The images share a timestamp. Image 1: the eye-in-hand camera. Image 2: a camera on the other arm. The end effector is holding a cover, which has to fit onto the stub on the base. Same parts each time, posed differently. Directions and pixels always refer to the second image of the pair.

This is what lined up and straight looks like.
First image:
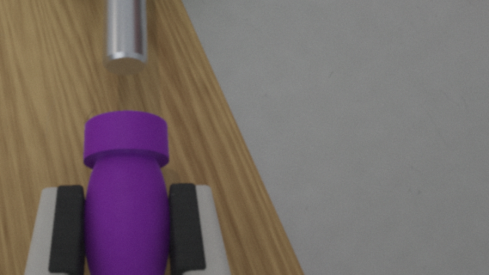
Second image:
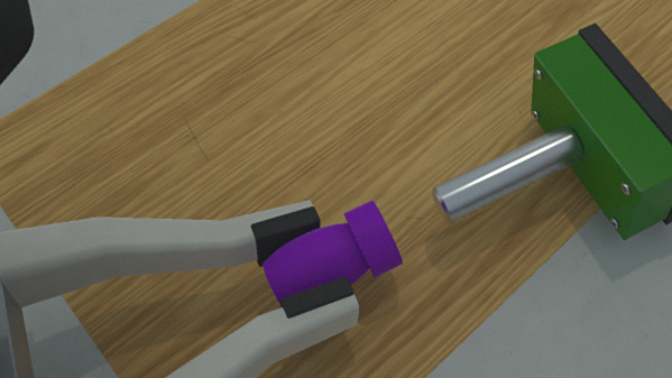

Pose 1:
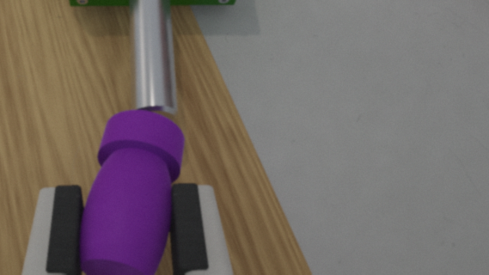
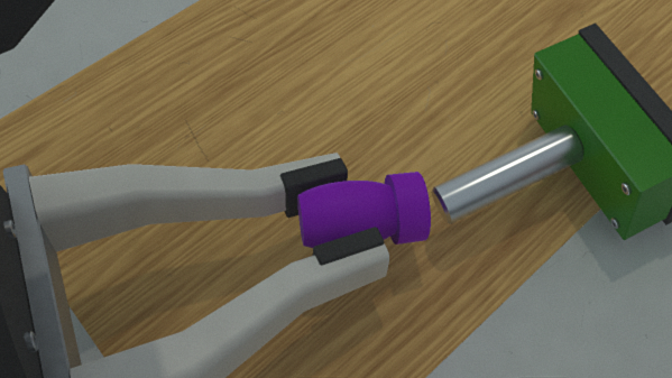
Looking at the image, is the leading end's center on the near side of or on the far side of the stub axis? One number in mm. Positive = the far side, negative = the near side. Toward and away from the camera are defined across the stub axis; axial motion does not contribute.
+1.2
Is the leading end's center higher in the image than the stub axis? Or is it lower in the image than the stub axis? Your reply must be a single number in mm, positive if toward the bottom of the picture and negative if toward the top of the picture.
-3.0
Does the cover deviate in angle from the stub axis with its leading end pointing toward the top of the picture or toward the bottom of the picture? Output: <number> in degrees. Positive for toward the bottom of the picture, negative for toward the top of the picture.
+18
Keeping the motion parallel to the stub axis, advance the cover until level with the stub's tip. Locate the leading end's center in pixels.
(435, 199)
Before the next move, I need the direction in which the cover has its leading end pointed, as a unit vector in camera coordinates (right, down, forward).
[0.93, -0.10, 0.34]
